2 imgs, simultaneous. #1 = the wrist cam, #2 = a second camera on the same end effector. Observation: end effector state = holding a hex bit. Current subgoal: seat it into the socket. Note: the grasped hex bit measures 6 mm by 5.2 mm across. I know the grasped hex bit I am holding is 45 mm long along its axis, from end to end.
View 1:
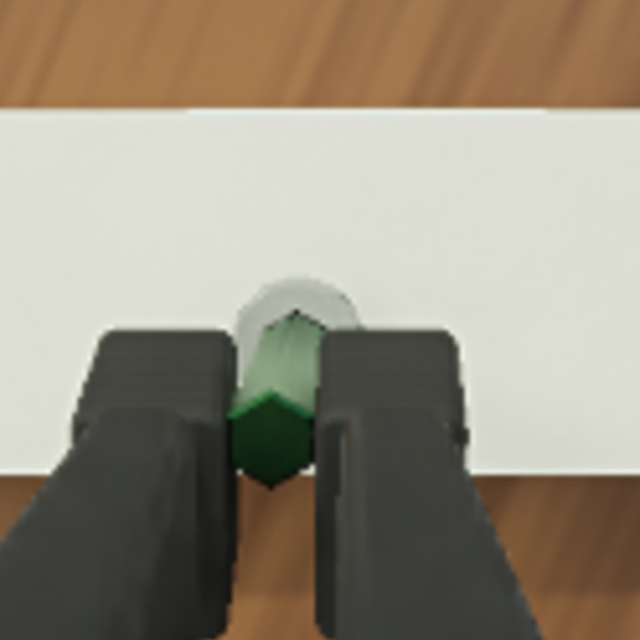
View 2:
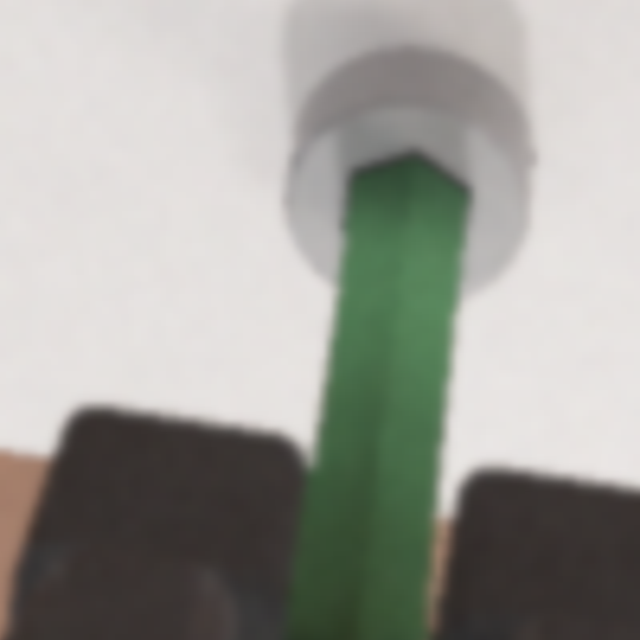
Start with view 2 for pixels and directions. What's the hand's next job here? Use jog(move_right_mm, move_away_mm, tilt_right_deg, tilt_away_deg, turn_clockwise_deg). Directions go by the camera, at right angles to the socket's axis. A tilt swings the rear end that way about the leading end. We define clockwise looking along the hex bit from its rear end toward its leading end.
jog(0.0, 0.0, 0, 0, 0)
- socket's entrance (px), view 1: (296, 349)
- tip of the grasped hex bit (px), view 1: (296, 350)
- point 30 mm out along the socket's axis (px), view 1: (281, 402)
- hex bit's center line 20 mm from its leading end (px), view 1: (286, 383)
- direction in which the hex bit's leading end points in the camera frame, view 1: [0.00, -0.12, 0.99]
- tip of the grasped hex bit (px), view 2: (407, 212)
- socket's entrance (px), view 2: (406, 210)
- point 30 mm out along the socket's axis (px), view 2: (355, 624)
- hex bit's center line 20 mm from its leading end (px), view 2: (374, 472)
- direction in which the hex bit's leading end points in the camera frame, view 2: [0.04, -0.58, 0.82]
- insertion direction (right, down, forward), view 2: [0.04, -0.58, 0.82]
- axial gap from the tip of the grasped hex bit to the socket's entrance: 0 mm
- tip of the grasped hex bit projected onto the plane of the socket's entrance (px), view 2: (407, 210)
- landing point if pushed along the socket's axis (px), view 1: (296, 349)
